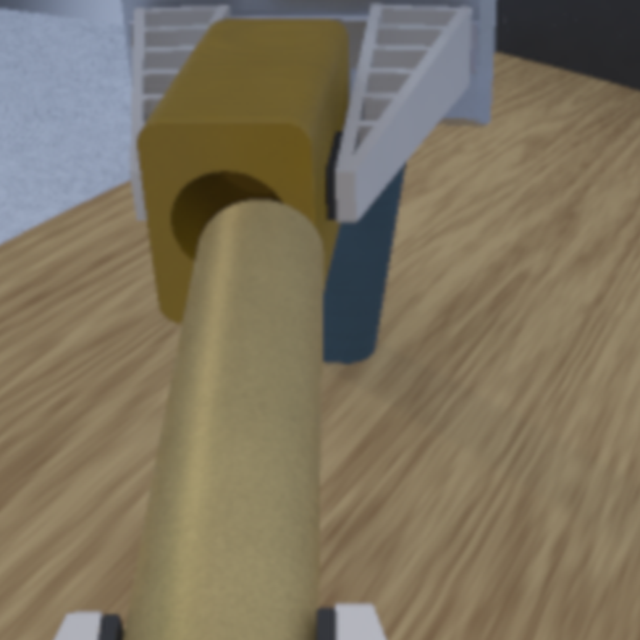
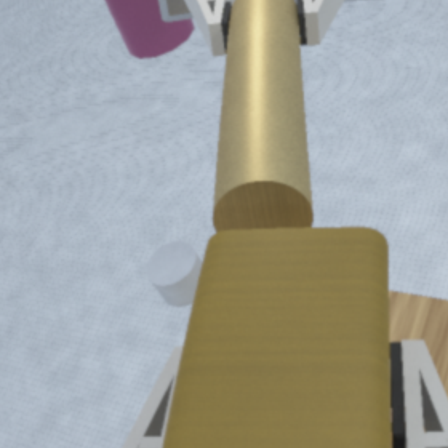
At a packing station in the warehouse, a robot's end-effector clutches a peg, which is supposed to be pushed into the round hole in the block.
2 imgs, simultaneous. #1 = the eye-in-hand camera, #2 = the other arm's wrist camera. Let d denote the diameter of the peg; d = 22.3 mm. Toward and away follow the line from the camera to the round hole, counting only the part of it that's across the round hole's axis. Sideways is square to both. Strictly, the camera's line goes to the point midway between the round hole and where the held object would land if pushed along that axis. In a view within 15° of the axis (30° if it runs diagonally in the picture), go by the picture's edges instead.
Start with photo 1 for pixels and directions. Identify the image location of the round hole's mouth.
(229, 224)
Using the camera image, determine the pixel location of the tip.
(260, 256)
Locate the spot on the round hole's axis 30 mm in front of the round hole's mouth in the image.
(196, 306)
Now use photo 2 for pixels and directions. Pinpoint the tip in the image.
(263, 219)
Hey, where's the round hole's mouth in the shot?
(304, 310)
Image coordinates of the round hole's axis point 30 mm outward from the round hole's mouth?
(314, 213)
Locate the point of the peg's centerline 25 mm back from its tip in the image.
(262, 151)
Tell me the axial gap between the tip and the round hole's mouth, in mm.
21.8
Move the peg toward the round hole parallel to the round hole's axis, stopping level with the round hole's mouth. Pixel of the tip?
(250, 292)
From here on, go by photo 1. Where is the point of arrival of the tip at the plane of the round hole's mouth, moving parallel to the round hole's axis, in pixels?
(280, 199)
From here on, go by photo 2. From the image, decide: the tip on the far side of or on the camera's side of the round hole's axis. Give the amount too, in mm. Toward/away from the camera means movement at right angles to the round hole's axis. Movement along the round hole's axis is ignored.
3.4 mm to the camera's side
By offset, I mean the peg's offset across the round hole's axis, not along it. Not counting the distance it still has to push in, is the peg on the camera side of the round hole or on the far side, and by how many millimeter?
On the camera side, 3.4 mm.
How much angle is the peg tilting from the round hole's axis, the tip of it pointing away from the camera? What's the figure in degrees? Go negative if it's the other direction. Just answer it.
0.8
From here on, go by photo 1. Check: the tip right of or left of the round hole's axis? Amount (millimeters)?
7.5 mm right
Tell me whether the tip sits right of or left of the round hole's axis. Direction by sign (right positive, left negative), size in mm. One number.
7.5
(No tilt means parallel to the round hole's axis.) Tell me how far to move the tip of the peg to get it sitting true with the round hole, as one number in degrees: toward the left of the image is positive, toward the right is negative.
-5.7°
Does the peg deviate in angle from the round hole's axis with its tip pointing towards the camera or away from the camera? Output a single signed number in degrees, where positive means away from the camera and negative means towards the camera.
4.8
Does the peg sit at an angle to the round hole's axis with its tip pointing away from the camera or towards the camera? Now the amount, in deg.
4.8° away
